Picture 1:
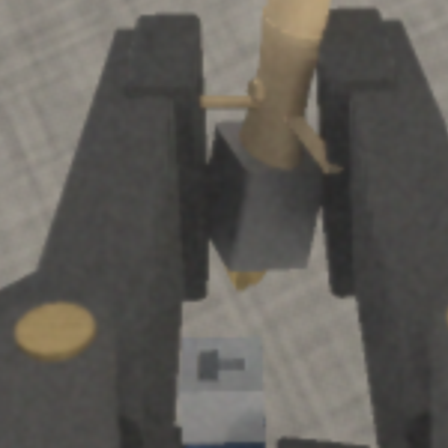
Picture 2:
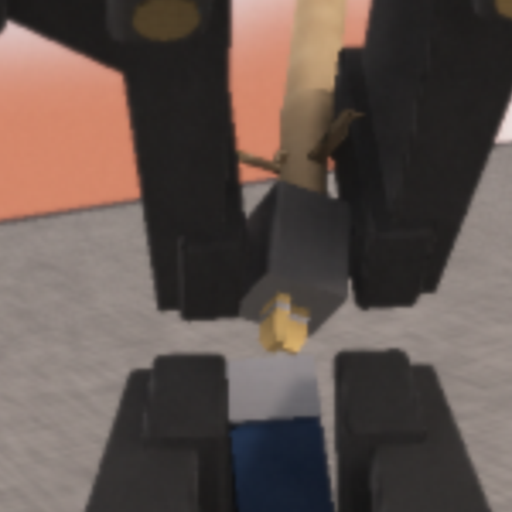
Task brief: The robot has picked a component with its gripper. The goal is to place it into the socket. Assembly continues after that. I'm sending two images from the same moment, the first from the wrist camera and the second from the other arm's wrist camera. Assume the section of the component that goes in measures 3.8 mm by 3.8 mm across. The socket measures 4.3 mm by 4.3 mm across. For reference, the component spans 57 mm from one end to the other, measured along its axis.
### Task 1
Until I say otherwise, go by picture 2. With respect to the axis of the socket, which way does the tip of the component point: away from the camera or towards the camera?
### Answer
Towards

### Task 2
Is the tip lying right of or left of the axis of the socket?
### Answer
Right

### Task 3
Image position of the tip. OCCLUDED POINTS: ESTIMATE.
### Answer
(283, 349)

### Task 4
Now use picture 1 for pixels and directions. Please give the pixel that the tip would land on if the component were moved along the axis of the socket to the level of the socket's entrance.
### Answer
(246, 327)

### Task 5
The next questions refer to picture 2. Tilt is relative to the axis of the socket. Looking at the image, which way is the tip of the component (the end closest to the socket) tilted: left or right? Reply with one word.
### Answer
left

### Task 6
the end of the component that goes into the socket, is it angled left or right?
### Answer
left

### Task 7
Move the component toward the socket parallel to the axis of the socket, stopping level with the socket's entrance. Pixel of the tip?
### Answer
(289, 400)

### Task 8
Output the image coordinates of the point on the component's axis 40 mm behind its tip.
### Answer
(319, 18)

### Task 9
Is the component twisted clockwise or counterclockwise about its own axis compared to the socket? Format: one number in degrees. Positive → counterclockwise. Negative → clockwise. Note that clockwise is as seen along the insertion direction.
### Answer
20

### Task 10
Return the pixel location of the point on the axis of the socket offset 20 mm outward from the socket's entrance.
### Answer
(244, 182)

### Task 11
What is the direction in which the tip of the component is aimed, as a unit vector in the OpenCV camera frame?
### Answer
[-0.14, 0.80, -0.58]

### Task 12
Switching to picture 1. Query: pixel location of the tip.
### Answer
(244, 282)

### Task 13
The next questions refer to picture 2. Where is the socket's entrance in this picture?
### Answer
(266, 377)

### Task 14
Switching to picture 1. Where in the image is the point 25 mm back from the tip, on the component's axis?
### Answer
(290, 45)

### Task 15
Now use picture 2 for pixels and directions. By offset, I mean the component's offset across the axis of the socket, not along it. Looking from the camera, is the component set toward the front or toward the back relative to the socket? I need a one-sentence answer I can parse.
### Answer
It is set toward the back.

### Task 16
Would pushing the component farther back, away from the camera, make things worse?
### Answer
Yes

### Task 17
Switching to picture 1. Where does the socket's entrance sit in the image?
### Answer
(221, 363)

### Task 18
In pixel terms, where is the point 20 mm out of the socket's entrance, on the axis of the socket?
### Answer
(211, 172)
